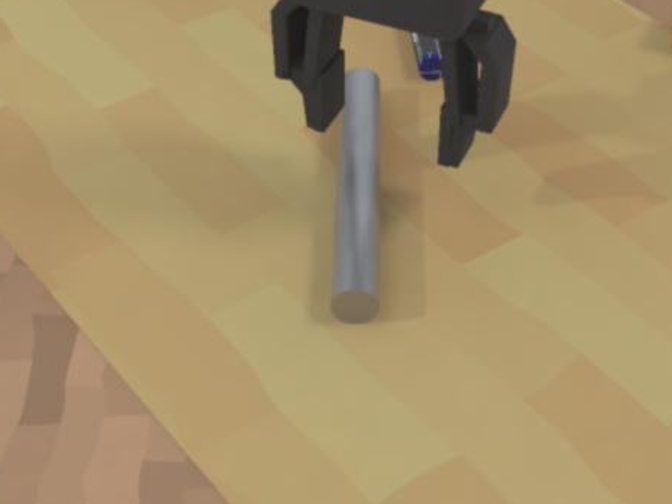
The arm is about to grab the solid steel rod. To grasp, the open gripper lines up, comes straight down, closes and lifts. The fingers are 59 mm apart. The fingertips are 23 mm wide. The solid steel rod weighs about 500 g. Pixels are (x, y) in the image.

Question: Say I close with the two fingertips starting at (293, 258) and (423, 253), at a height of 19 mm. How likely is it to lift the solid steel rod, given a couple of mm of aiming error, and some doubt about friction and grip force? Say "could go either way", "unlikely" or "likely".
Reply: unlikely
